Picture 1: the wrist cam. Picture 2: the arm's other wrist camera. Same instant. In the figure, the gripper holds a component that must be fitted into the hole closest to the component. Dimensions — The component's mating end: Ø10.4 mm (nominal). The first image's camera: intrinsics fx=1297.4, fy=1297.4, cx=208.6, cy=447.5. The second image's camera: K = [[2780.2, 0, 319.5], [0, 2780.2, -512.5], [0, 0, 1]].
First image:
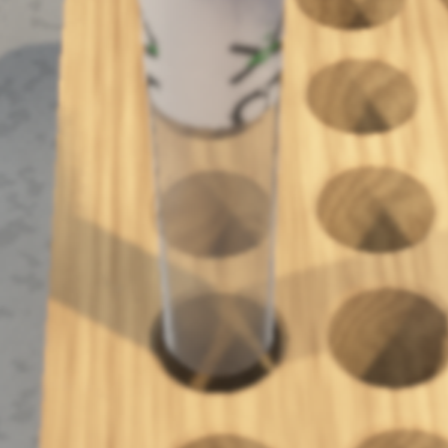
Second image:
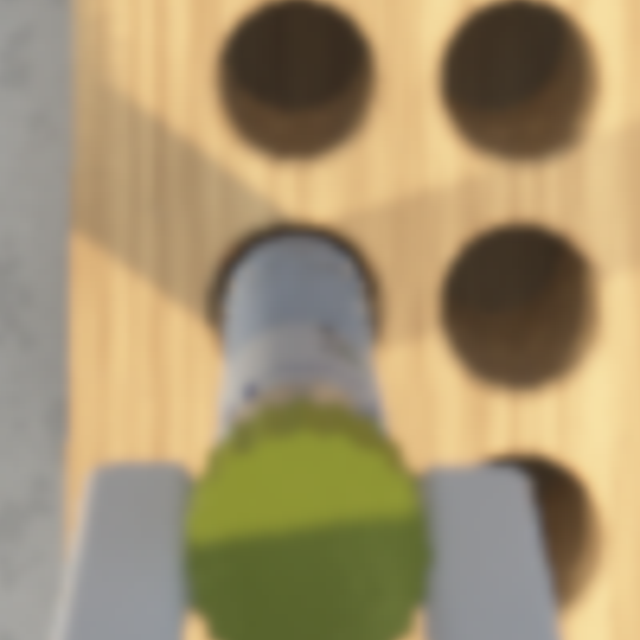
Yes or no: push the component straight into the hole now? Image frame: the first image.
Yes. It's lined up and straight, so push it straight in.
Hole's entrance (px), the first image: (218, 338)
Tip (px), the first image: (218, 336)
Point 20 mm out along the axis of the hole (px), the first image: (215, 194)
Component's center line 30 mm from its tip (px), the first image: (214, 101)
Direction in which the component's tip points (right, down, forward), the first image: [0.02, 0.54, 0.84]
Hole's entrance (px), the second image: (296, 306)
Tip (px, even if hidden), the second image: (296, 305)
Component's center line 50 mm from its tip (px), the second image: (304, 481)
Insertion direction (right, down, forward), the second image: [-0.02, 0.09, 1.00]
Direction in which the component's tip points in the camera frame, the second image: [-0.02, 0.09, 1.00]
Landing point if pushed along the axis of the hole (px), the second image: (296, 304)
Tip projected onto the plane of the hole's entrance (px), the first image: (218, 337)
